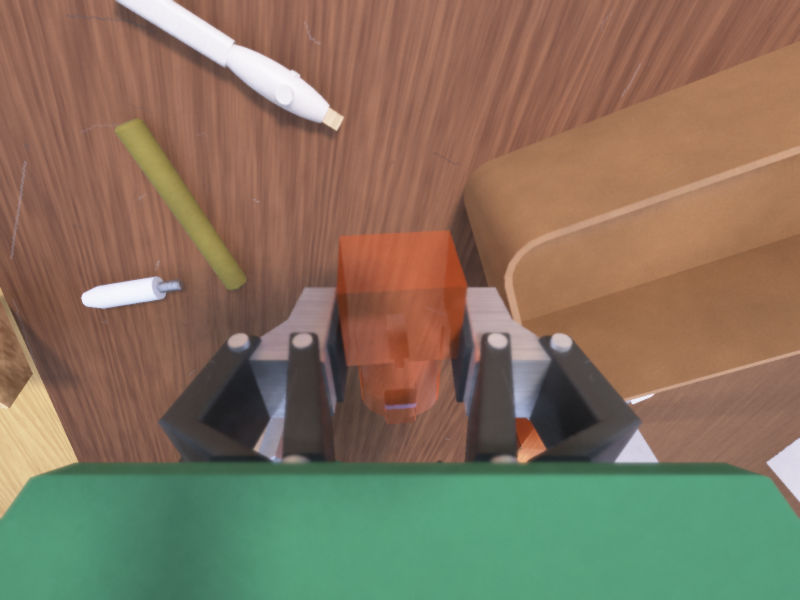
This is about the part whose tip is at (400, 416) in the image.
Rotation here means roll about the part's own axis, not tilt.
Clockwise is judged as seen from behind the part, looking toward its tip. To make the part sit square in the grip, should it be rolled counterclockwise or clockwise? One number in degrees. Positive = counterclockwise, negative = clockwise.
-4.7
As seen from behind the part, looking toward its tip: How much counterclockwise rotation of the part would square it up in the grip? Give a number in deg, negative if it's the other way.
-4.7
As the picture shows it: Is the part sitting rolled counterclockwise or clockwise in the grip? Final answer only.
Counterclockwise
